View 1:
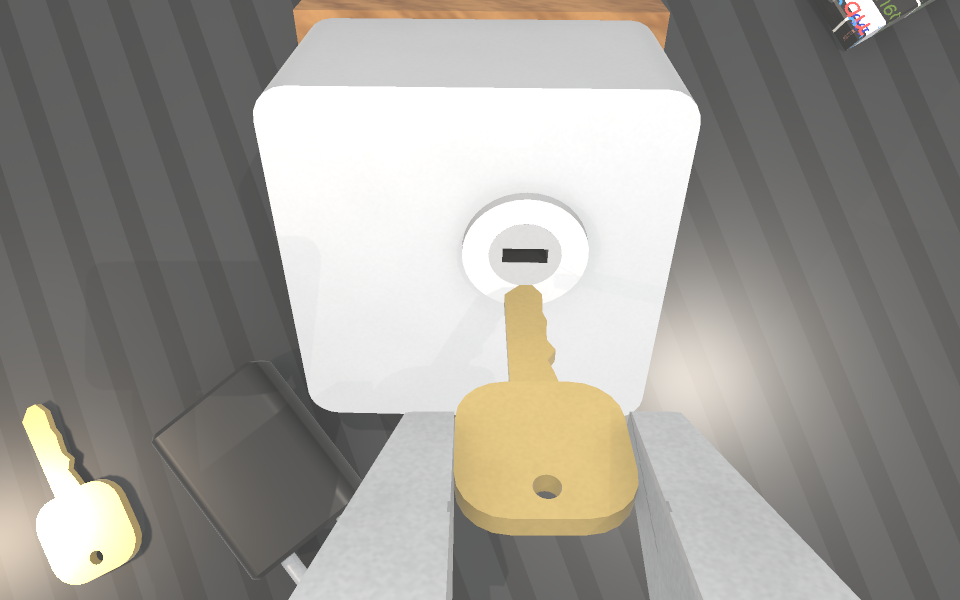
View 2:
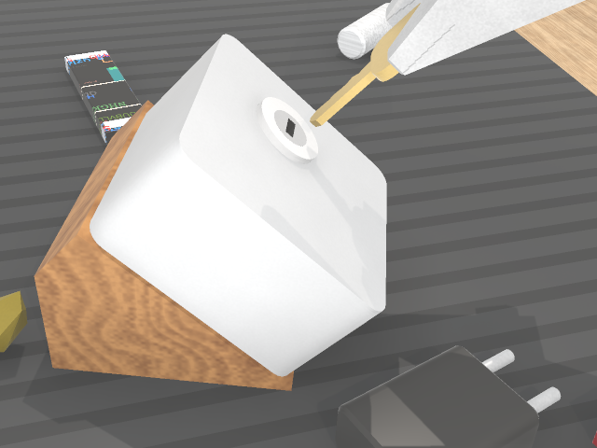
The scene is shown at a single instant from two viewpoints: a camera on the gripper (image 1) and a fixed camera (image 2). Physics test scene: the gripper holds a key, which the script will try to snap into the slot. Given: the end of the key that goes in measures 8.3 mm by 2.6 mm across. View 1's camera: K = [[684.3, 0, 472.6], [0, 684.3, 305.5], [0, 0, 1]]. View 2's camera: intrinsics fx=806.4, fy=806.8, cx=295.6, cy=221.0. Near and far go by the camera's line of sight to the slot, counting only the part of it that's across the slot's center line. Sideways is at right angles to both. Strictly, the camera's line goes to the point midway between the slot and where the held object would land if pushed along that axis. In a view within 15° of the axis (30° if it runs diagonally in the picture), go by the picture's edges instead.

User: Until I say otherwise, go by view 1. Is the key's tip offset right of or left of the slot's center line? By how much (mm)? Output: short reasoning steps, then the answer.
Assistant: Leading end at [525, 290], slot at [525, 255]
Gap along the axis ≈ 6.6 mm
Pushed straight in, it lands at [524, 270]
Its miss has a component of 1.5 px left
Scale that way ≈ 5.08 px/mm
Offset = 1.5 / 5.08 = 0.3 mm
So: 0.3 mm left

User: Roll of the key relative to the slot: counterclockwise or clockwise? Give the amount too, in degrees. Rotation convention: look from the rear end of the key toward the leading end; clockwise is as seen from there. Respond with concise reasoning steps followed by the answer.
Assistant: Across its leading end, its midline runs from [518, 290] to [532, 290]
Matched to the slot, that would run from [518, 290] to [532, 290]
So it's rolled about 0°
So: 0°

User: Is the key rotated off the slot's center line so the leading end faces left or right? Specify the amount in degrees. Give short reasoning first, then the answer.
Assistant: Leading end at [525, 290]
50 mm back along its center line: [548, 512]
If it were straight, that would be at [537, 512]
The difference has a component of 10.8 px right
At about 7.53 px/mm, that's 10.8 / 7.53 = 1.4 mm
Its rear end leans asin(1.4 / 50) = 2° that way, so its leading end points left
So: 2° left

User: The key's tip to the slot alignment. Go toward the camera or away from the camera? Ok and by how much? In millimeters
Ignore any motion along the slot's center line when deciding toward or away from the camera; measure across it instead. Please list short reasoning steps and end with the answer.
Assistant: View 1: leading end at [525, 290], slot at [525, 255]
View 2: leading end at [312, 122], slot at [290, 127]
Let g be the gap along the axis, d the offset away from view 1's camera, and s the offset to the right in view 1
s ≈ -0.3 mm
In view 1 it looks 6.6 mm out along the axis: 0.55 g + 0.83 d = 6.6
In view 2 it looks 6.5 mm out along the axis: 0.91 g + 0.16 d + 0.38 s = 6.5
Solving: g = 6.6 mm, d = 3.5 mm
So: 3.5 mm toward
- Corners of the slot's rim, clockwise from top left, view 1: [502, 248], [548, 249], [547, 262], [502, 262]
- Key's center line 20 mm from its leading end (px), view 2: [358, 82]
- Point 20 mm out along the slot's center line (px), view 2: [334, 88]
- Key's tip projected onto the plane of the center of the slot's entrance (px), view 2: [298, 135]

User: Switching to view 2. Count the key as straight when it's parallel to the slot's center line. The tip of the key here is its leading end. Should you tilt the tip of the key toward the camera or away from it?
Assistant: away

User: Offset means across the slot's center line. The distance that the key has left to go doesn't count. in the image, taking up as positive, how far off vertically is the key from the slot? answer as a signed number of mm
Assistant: -3.4 mm

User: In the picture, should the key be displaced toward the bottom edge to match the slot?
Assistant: No

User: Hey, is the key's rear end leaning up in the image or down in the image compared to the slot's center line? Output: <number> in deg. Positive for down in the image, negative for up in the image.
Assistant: -1
